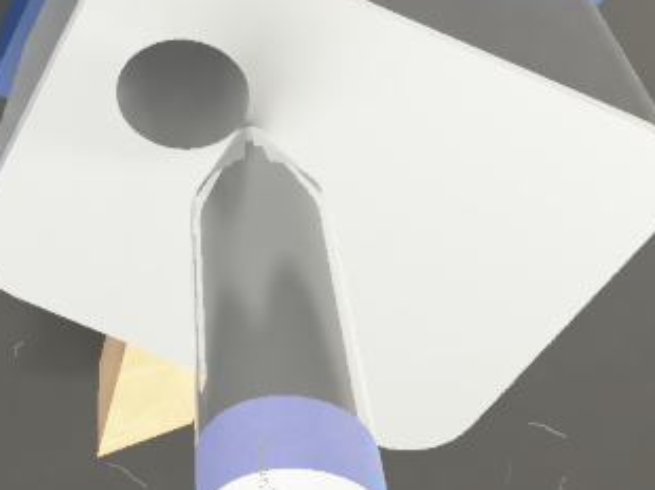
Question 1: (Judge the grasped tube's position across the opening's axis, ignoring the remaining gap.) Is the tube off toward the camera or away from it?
away

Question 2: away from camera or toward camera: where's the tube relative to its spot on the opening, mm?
away from camera, 5.4 mm

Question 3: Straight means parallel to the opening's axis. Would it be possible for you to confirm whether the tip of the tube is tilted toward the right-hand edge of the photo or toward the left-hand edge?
It is tilted toward the left-hand edge.

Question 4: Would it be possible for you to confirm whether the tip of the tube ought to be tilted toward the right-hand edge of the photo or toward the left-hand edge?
It ought to be tilted toward the right-hand edge.

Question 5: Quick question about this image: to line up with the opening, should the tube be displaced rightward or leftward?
It should be displaced leftward.

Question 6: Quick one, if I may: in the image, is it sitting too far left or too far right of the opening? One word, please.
right
